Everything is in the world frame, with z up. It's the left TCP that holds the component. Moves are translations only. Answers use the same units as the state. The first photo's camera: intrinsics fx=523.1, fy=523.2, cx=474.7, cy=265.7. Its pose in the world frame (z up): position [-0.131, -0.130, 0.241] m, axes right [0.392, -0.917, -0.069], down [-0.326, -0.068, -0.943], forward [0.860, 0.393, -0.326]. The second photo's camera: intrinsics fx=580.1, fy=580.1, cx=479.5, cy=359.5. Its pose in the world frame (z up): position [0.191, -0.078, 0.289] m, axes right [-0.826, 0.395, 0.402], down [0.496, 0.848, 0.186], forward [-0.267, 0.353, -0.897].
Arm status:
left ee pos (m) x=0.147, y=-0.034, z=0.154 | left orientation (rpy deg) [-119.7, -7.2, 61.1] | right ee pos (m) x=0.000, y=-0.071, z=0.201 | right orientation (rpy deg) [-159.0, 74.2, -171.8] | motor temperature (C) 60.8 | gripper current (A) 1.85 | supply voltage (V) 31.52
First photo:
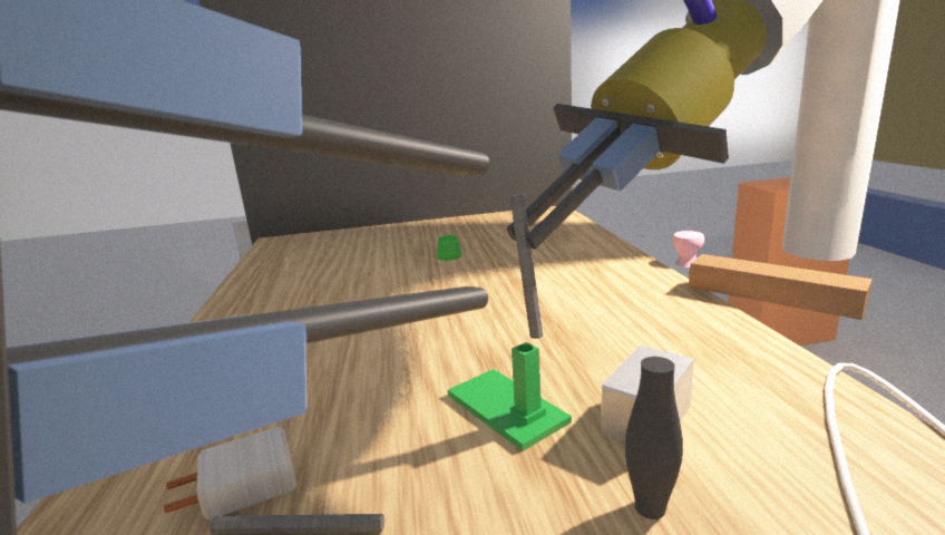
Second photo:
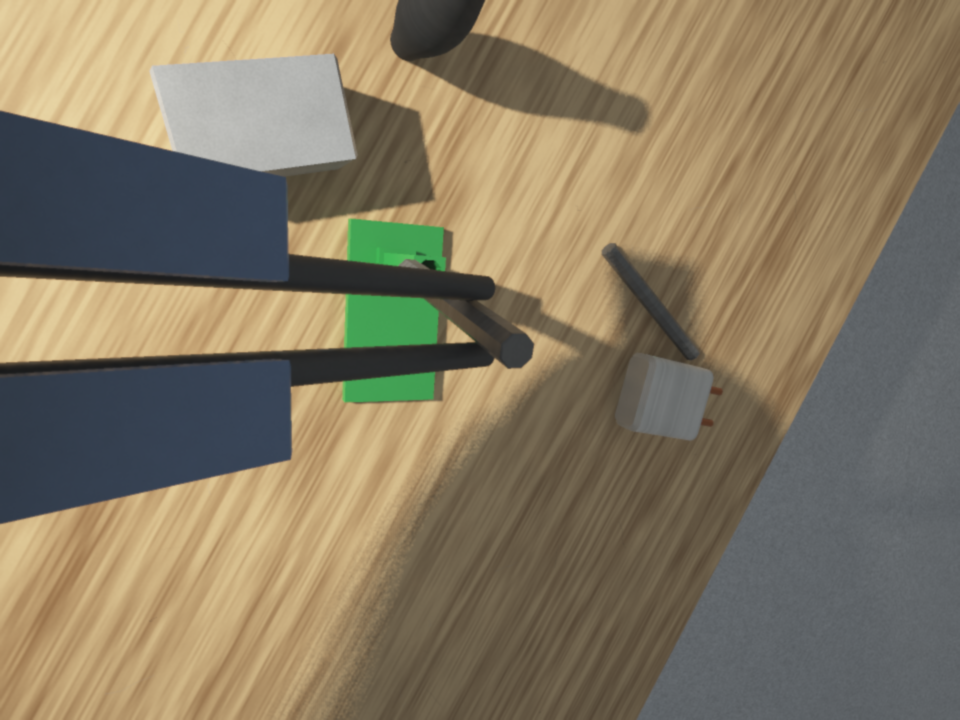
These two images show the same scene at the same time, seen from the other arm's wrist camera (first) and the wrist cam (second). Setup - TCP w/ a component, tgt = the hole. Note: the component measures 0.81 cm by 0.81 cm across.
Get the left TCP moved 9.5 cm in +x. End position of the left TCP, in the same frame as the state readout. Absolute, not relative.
x=0.242, y=-0.034, z=0.154

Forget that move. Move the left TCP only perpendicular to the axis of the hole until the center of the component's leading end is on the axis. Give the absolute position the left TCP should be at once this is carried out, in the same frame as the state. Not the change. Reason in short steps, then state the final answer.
Now at x=0.147, y=-0.034, z=0.154
Move by x=-0.008, y=0.005, z=0.000
x: 0.147 - 0.008 = 0.139
y: -0.034 + 0.005 = -0.029
z: 0.154 + 0.000 = 0.154
So: x=0.139, y=-0.029, z=0.154
